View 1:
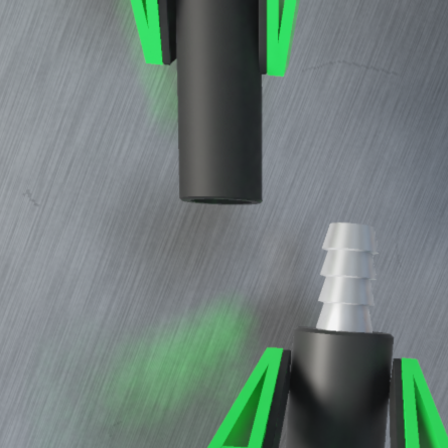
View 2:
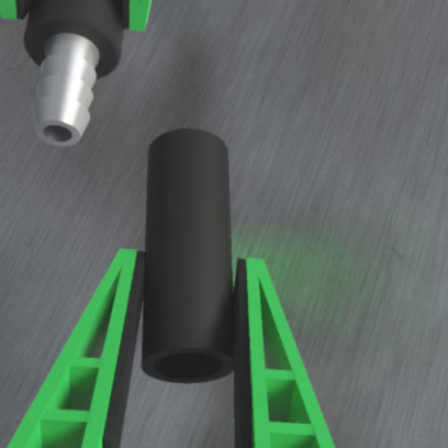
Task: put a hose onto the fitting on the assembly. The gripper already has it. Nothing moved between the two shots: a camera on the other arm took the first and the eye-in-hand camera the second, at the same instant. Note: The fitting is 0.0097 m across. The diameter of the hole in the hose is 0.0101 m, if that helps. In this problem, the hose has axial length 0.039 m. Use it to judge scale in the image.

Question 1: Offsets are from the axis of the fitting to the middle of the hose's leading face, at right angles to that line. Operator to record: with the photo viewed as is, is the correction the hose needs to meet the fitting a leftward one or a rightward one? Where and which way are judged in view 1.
Rightward

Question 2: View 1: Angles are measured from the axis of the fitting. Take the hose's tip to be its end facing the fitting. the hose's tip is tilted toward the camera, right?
no

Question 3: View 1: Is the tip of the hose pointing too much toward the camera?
No

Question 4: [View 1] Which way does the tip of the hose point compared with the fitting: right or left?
Right

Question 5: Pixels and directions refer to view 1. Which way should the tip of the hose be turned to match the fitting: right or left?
Left
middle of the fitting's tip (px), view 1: [352, 225]
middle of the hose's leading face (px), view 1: [221, 201]
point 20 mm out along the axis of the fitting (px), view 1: [361, 106]
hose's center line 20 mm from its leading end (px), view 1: [220, 77]
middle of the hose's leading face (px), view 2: [188, 152]
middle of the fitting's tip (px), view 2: [57, 133]
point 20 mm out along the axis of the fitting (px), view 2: [39, 237]
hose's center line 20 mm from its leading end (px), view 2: [188, 255]
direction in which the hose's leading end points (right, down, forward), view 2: [-0.04, -0.86, 0.50]
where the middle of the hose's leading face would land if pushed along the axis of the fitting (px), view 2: [189, 142]
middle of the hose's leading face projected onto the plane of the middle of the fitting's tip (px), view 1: [220, 214]
